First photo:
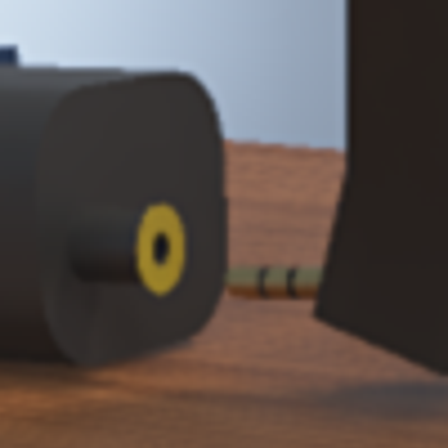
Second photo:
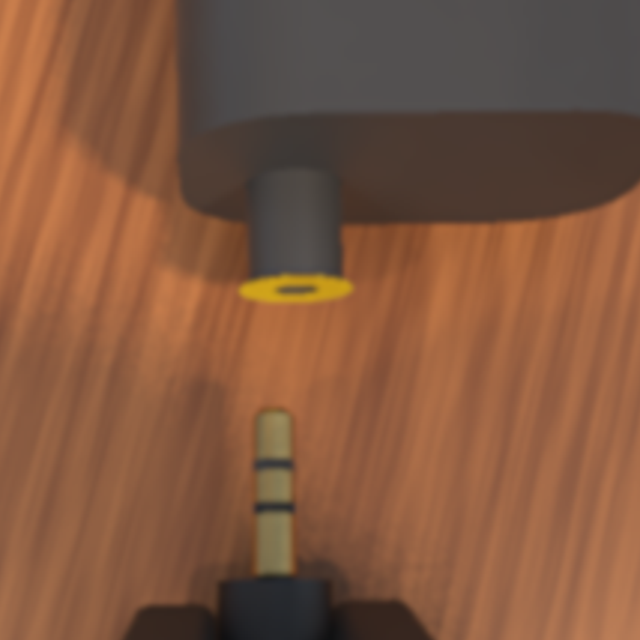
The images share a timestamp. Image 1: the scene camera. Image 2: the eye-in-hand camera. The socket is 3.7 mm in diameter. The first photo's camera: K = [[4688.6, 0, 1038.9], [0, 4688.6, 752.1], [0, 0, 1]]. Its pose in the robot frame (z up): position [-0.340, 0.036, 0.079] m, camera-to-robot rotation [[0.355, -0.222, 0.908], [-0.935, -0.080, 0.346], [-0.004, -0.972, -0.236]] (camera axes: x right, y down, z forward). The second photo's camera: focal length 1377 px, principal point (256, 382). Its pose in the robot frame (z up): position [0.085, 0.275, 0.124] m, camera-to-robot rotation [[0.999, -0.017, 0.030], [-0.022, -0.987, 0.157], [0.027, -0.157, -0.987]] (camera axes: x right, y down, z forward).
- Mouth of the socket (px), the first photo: (160, 248)
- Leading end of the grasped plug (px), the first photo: (230, 282)
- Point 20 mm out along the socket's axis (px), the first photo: (326, 257)
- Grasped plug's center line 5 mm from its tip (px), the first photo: (272, 282)
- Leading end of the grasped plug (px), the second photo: (273, 410)
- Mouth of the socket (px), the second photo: (296, 289)
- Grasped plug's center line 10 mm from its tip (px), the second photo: (274, 531)
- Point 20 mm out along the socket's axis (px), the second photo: (302, 535)
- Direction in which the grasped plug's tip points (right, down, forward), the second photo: [-0.01, -0.98, 0.19]
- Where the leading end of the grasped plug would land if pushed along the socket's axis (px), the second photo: (270, 297)
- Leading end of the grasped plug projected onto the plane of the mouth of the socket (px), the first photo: (152, 278)
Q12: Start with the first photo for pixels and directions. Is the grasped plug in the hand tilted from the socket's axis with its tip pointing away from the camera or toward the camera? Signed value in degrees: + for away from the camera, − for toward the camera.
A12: +1
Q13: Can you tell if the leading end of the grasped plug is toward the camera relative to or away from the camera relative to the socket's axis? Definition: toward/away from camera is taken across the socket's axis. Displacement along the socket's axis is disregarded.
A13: Toward
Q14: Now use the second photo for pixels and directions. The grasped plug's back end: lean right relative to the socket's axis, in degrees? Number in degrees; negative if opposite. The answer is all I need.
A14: -1
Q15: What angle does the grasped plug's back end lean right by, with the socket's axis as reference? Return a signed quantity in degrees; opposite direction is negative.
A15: -1
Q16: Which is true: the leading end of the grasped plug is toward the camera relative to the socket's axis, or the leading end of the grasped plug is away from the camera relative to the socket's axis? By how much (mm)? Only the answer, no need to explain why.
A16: 2.7 mm away
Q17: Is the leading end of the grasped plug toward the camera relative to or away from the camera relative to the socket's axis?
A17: Away
